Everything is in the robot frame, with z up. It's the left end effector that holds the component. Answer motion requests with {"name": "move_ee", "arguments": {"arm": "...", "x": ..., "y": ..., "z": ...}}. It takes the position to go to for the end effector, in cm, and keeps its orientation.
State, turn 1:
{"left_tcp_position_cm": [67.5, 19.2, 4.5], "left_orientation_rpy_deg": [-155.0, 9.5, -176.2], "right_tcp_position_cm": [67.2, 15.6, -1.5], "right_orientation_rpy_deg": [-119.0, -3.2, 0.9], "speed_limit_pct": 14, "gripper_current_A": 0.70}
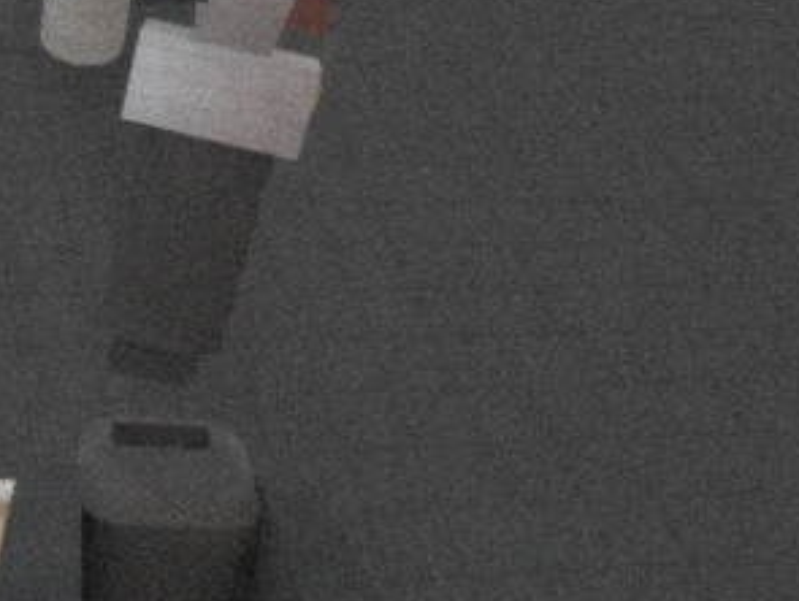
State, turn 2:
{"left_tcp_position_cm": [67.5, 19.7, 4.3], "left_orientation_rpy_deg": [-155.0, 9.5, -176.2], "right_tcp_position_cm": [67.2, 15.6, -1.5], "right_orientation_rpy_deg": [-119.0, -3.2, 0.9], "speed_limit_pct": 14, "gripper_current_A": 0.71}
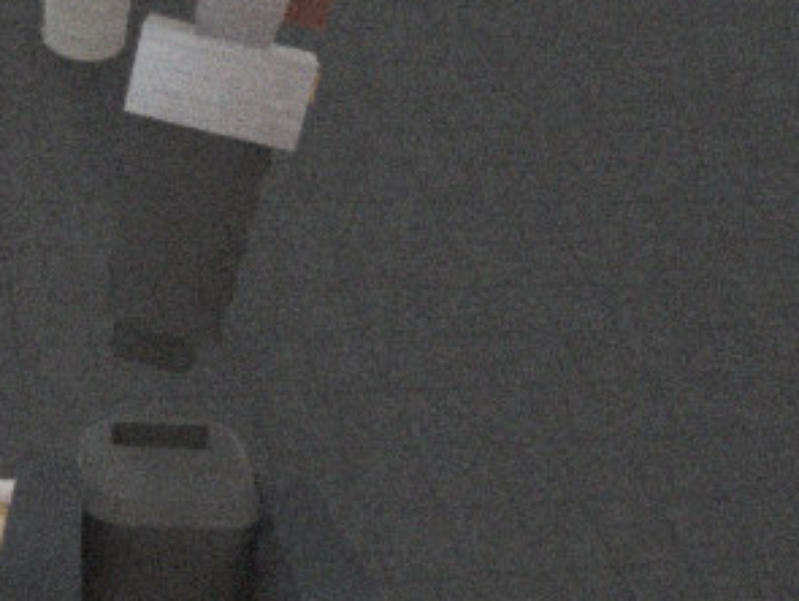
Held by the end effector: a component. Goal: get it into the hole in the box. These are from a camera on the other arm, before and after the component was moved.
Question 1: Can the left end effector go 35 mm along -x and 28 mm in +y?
{"name": "move_ee", "arguments": {"arm": "left", "x": 64.0, "y": 22.5, "z": 4.3}}

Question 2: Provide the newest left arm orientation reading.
[-155.0, 9.5, -176.2]
